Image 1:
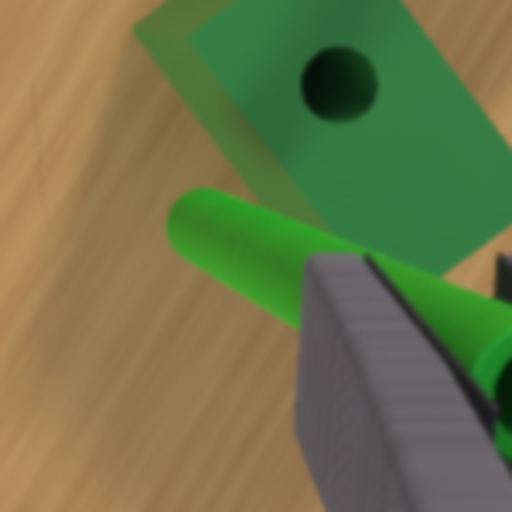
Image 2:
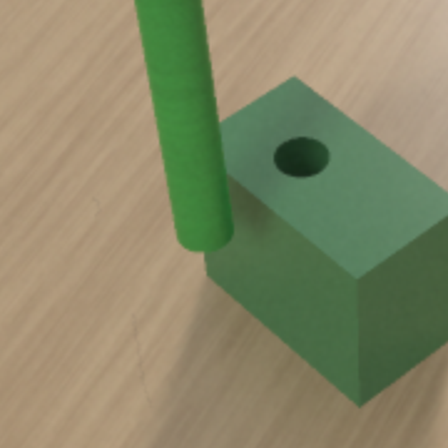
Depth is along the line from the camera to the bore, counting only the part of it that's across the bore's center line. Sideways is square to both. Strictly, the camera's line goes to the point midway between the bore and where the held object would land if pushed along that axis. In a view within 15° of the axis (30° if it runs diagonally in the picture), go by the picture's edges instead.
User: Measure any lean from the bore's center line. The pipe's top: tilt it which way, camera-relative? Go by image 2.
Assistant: Toward the camera.
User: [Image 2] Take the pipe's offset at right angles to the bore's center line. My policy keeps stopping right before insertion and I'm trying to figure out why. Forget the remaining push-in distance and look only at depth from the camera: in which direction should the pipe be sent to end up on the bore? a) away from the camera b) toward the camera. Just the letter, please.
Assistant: a
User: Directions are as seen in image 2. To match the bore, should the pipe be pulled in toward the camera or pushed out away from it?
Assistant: Pushed out
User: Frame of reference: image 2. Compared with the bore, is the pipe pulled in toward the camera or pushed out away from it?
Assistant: Pulled in
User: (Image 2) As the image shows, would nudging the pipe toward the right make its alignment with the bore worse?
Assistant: No
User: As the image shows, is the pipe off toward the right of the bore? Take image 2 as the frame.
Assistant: No
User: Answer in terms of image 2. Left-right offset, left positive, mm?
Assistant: 19.7 mm
